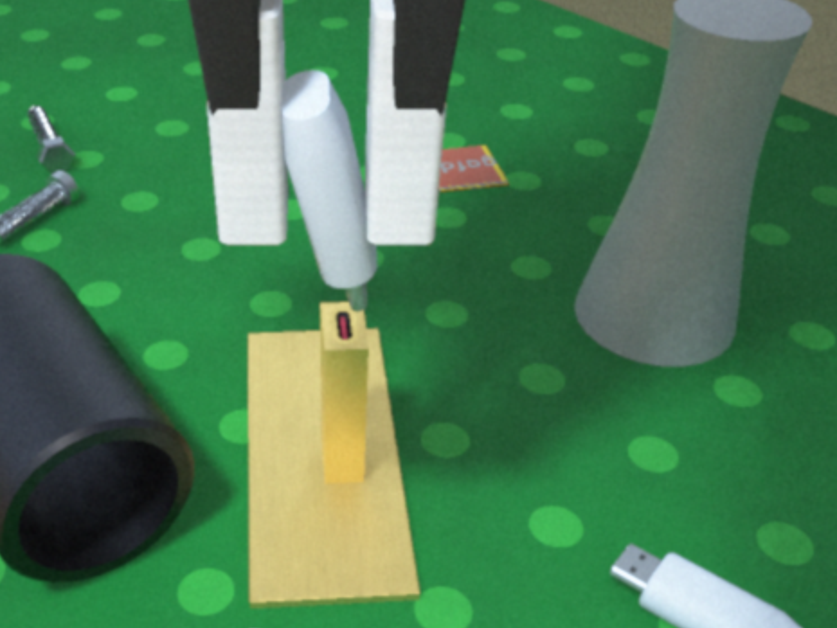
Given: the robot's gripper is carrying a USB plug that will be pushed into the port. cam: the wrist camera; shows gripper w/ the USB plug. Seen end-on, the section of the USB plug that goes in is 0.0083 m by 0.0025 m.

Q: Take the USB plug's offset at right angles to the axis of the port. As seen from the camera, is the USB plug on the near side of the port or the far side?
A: near

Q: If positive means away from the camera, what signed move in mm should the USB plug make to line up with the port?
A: +27 mm

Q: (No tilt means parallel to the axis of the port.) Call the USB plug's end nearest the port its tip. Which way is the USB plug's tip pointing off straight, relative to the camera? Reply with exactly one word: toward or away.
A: away

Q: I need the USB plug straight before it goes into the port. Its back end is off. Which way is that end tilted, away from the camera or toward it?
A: Toward the camera.

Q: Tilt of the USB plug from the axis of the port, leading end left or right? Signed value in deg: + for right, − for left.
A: 11

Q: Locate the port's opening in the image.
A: (343, 325)

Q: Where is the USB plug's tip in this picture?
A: (358, 290)

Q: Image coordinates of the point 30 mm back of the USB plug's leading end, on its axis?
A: (312, 123)

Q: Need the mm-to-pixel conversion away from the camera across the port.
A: 3.4

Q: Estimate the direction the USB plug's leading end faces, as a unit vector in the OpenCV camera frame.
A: [0.20, 0.56, 0.80]

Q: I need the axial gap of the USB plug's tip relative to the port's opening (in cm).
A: 2.8 cm

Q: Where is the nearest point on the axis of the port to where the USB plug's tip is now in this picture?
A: (346, 190)
